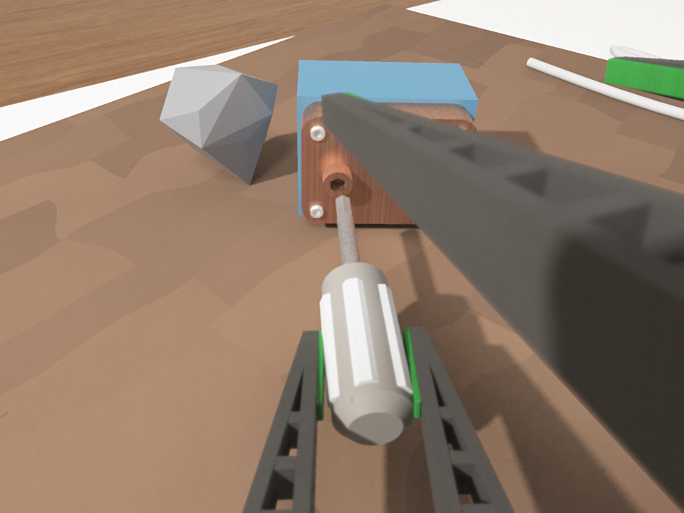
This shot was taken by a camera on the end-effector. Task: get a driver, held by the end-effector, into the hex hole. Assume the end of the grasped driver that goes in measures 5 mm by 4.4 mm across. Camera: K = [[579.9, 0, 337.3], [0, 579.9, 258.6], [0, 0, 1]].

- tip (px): (342, 201)
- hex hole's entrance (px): (337, 185)
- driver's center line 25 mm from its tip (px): (349, 250)
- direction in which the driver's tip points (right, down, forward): [-0.07, -0.63, 0.77]
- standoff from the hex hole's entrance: 12.8 mm
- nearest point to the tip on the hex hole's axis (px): (339, 206)
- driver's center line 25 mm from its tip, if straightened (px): (345, 250)
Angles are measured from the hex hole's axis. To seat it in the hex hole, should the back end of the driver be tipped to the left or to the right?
left
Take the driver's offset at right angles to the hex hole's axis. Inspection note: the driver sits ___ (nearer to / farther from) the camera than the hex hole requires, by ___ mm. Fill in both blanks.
Nearer to, 2.0 mm
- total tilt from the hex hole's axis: 2.5°
